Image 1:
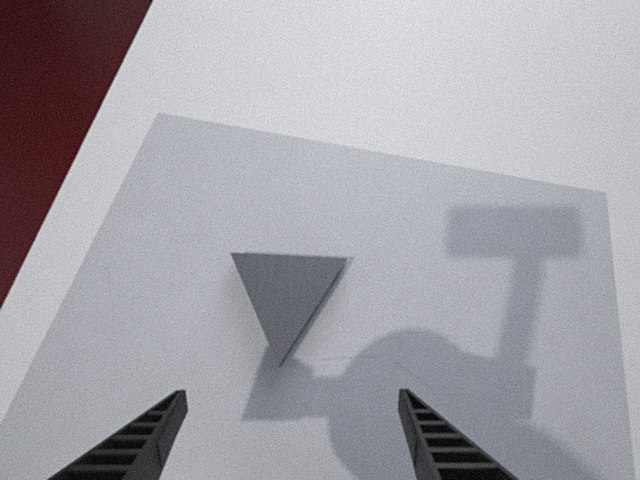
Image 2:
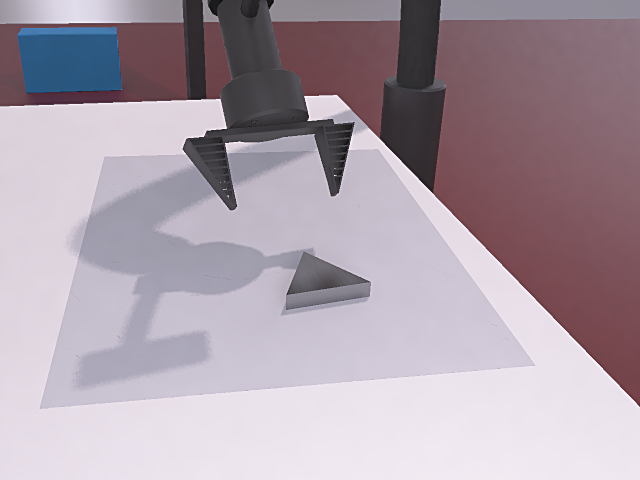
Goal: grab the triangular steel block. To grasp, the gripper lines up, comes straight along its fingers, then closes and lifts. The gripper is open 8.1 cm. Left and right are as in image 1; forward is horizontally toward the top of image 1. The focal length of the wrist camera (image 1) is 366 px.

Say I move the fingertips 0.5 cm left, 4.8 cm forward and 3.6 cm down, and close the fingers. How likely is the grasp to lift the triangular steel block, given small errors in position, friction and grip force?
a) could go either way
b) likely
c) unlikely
c

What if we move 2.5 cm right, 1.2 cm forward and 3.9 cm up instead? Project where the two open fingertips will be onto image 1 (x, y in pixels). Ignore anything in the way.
(234, 358) and (504, 356)

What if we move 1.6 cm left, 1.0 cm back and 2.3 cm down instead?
(164, 425) and (351, 424)
